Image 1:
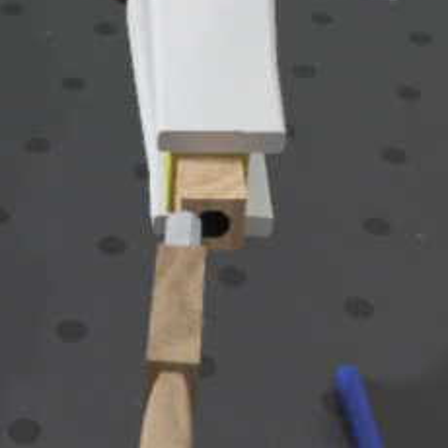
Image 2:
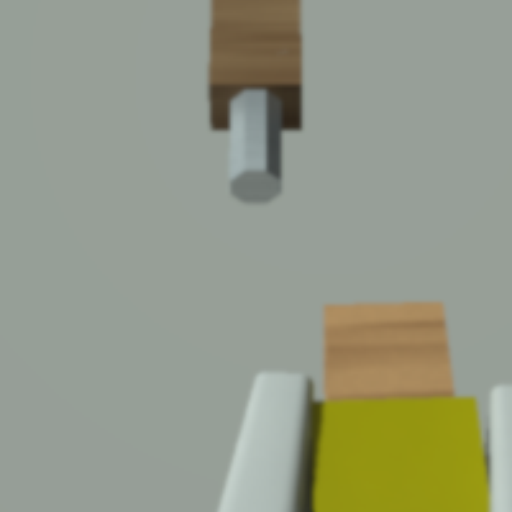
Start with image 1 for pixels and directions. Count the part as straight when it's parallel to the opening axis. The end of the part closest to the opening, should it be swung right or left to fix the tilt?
It should be swung left.
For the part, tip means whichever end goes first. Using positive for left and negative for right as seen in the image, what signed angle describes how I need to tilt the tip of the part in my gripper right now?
5°
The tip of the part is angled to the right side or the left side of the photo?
It is angled to the right side.
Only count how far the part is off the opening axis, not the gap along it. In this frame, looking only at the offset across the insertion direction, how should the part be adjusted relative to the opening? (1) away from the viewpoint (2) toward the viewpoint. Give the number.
1
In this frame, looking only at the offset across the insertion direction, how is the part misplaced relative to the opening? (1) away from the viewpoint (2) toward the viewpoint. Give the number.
2
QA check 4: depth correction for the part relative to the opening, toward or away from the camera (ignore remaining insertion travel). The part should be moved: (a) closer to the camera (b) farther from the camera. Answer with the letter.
b
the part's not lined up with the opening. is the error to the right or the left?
to the left
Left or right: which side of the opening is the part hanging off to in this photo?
left
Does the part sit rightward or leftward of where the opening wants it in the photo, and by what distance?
Leftward, 4 mm
